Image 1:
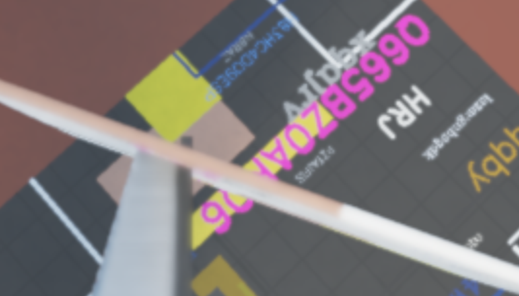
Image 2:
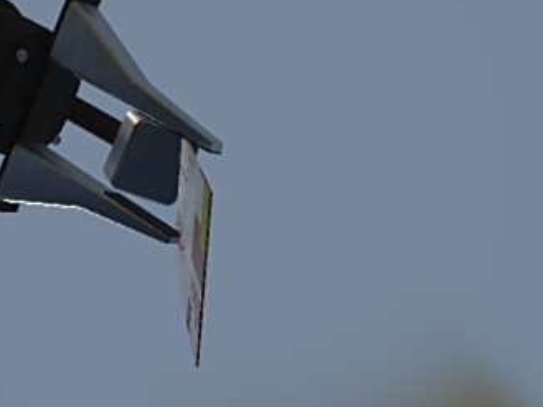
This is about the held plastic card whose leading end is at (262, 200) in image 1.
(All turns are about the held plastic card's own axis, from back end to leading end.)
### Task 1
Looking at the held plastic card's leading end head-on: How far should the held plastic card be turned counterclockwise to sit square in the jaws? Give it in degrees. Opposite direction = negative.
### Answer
-19
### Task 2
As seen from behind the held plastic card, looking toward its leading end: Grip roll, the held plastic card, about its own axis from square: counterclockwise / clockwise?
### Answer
clockwise
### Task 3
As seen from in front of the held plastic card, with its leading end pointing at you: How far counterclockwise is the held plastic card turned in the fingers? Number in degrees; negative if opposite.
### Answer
19
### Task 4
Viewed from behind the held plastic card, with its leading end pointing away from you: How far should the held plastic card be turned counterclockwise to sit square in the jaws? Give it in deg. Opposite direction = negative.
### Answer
19
